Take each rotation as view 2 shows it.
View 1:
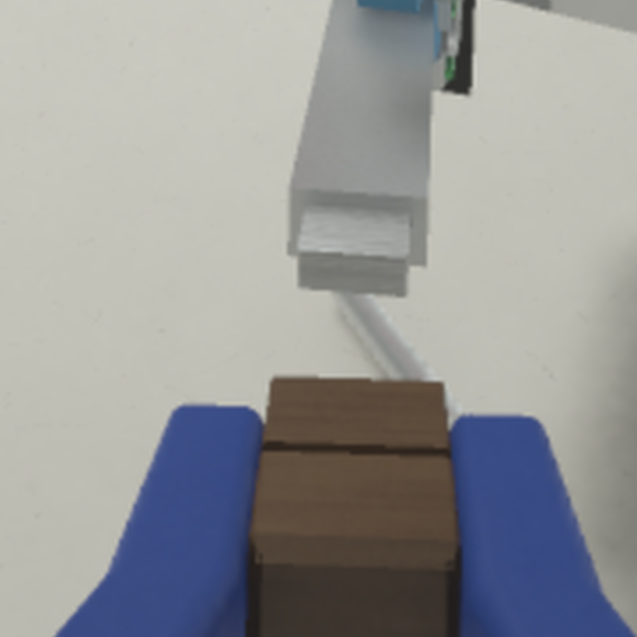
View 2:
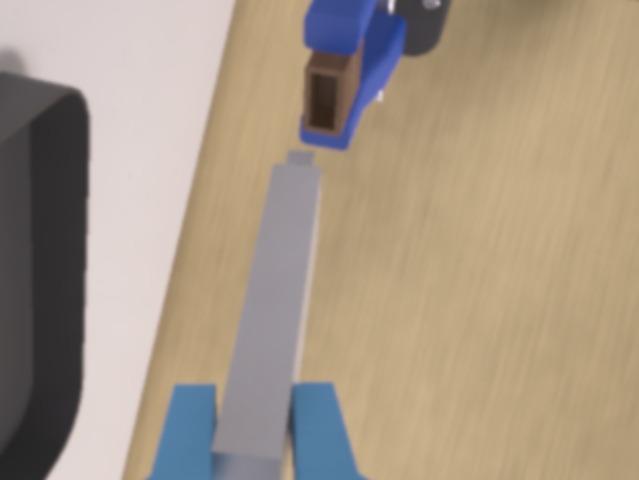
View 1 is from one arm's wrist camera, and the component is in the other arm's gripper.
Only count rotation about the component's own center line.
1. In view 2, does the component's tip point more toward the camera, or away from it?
away
